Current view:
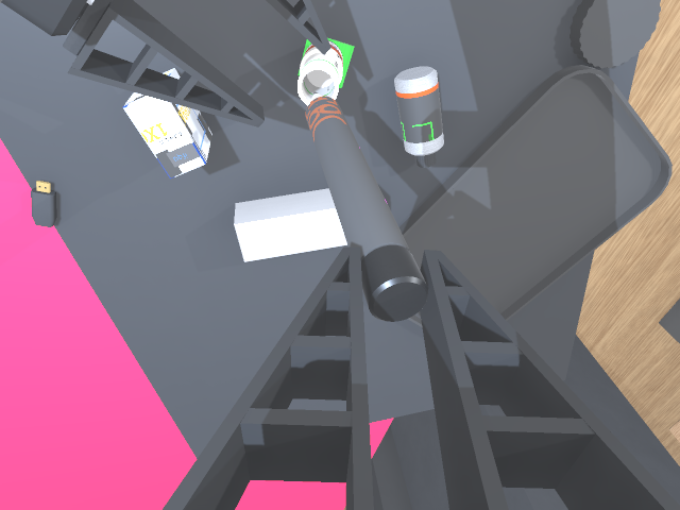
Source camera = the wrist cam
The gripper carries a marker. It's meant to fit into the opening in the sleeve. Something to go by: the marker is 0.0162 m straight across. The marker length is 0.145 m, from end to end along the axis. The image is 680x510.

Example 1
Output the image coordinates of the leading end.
[314, 93]
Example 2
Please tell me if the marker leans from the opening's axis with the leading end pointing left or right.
Left
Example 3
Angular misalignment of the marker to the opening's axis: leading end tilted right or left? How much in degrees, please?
Left, 11.5°
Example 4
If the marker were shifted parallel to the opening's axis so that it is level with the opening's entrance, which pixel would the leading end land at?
[315, 90]
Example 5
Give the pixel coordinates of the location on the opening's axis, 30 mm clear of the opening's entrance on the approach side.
[314, 103]
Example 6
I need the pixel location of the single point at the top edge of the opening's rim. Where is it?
[317, 70]
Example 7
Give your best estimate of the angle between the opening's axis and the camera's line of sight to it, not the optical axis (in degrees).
13.0°
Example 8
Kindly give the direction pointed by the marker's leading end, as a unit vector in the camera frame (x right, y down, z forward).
[-0.19, -0.63, 0.75]
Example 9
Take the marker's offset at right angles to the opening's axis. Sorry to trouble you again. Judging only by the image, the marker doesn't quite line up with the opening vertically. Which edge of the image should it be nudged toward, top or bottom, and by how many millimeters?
Top, 1.4 mm
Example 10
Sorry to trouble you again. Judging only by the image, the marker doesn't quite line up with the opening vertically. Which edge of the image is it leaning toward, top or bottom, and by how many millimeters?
Bottom, 1.4 mm
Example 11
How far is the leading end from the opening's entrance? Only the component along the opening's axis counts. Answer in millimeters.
Can't tell exactly when looking along the axis: about 0 to 15 mm. A look from the side would settle it.
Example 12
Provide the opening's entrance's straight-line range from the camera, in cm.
24.7 cm
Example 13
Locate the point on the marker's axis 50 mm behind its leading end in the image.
[333, 138]
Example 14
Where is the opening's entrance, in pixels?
[317, 87]
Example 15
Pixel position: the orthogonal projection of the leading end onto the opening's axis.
[317, 90]
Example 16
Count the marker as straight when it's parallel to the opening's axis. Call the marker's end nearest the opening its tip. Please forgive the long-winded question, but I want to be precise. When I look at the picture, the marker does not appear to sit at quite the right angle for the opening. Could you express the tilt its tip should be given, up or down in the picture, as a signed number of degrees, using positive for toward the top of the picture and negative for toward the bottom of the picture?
-7.3°
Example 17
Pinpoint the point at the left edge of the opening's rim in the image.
[301, 87]
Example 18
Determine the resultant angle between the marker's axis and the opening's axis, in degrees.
13.7°
